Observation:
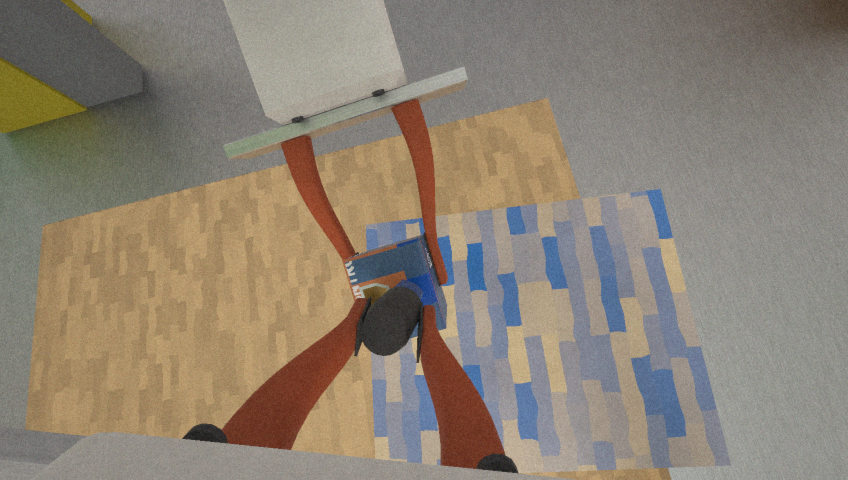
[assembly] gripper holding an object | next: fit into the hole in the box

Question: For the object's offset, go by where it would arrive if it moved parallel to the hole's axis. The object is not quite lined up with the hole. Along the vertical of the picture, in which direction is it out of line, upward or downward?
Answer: Upward
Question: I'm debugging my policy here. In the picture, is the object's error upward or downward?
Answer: Upward
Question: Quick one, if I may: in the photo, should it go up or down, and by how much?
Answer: Down, 2.1 mm
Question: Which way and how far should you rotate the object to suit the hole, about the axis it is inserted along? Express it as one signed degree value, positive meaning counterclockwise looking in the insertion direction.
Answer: +35°
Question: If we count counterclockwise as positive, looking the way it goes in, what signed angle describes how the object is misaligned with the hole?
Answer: -35°
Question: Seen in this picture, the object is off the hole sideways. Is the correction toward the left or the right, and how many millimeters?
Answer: Toward the left, 12.2 mm
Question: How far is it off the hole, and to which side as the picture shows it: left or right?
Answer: 12.2 mm to the right
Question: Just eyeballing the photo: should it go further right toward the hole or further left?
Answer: It should go further left.
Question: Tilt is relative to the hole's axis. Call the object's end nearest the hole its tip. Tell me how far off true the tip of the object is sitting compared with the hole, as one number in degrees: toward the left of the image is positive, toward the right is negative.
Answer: -4°
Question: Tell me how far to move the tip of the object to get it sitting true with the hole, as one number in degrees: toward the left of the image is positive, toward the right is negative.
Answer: 4°
